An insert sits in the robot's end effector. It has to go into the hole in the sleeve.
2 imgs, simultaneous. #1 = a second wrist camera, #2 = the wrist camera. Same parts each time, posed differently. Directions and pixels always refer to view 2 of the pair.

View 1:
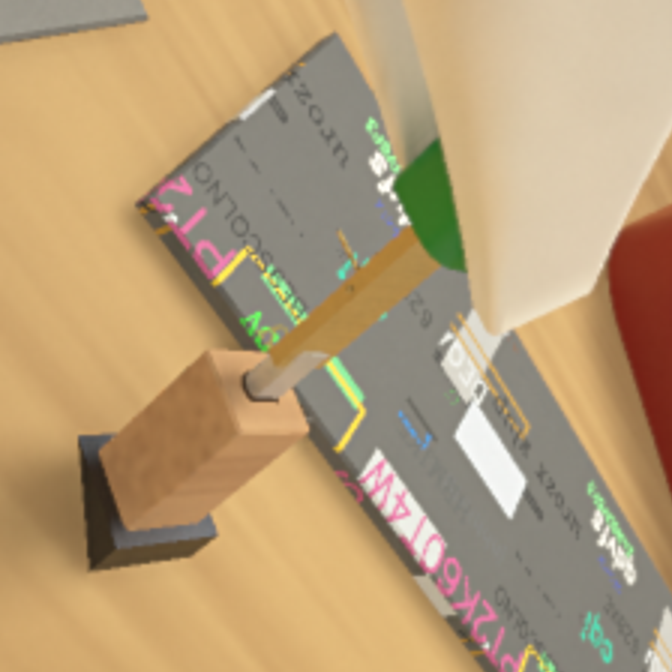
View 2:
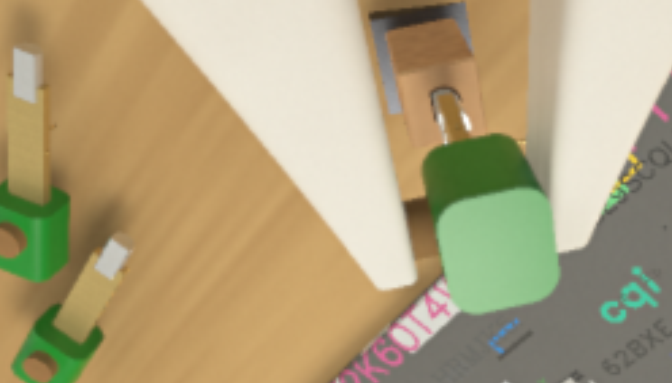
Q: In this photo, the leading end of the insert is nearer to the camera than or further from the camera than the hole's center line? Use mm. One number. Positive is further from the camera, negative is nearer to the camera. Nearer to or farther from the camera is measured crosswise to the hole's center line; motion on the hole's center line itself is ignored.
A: 0.0

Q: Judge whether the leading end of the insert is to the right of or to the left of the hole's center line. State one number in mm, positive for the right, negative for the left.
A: 0.0

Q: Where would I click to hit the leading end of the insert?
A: (443,105)

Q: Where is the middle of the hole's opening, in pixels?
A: (443,104)

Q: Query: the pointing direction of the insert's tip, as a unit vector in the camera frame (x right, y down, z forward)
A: [-0.13, -0.54, 0.83]

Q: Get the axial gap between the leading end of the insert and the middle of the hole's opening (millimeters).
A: 0.3 mm

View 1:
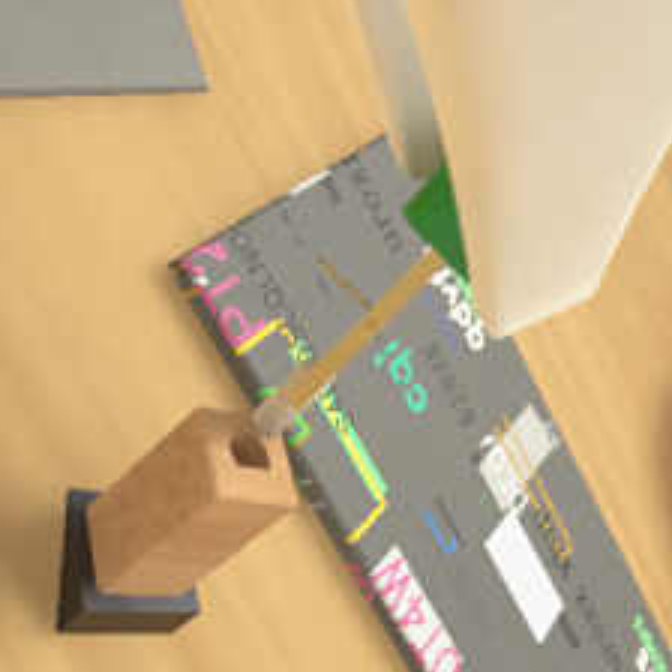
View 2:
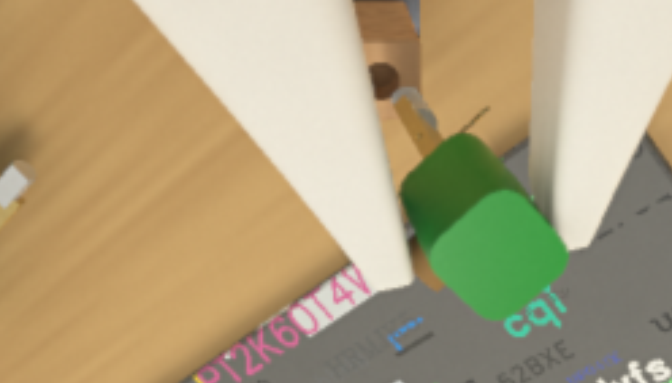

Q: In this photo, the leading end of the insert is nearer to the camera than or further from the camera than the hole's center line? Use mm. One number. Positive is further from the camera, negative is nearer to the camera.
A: 3.2

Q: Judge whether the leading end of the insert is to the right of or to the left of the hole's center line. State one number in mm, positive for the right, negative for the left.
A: 2.6

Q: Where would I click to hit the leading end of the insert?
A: (406,102)

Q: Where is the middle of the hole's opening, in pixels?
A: (380,81)

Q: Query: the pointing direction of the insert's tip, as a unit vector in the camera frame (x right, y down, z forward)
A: [-0.25, -0.55, 0.80]

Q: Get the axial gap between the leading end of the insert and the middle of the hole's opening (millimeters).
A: 1.2 mm
